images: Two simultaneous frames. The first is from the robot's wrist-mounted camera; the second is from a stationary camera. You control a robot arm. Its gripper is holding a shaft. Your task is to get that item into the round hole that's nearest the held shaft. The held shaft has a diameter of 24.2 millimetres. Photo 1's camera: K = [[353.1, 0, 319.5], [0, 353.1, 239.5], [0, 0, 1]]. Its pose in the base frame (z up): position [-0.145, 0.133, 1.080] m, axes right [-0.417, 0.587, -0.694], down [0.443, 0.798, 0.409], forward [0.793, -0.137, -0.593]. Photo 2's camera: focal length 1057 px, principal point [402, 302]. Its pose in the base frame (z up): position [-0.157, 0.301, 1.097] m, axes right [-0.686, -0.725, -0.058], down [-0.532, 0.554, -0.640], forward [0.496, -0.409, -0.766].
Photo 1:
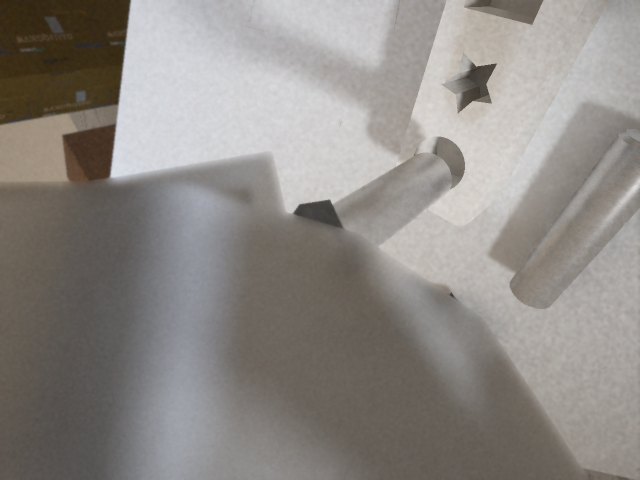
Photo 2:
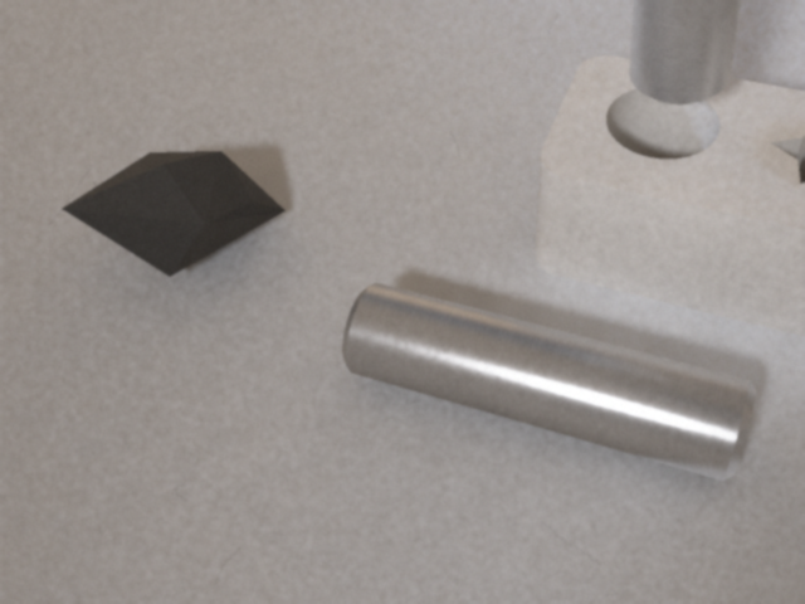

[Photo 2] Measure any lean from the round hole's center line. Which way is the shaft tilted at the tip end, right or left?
Right

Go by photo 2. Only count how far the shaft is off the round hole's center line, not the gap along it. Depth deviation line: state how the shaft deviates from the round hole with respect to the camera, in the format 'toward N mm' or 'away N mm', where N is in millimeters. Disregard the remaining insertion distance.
toward 6 mm

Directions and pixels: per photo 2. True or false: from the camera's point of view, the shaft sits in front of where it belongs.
True

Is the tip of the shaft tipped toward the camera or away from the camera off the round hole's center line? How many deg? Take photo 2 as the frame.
0°

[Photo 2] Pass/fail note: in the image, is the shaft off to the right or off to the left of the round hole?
Off to the right
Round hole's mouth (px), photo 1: [437, 164]
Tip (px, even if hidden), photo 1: [430, 175]
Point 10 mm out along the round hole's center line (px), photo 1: [428, 170]
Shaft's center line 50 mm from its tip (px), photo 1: [365, 219]
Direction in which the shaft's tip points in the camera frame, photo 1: [0.70, -0.45, 0.56]
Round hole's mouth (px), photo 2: [662, 121]
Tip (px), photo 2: [678, 78]
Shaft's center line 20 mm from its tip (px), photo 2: [686, 8]
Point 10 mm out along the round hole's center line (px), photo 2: [667, 91]
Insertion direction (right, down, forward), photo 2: [0.06, 0.64, 0.77]
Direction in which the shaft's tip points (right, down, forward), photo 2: [0.11, 0.65, 0.75]
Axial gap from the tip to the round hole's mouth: 19 mm
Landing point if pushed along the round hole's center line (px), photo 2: [668, 136]
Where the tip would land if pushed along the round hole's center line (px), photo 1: [448, 164]
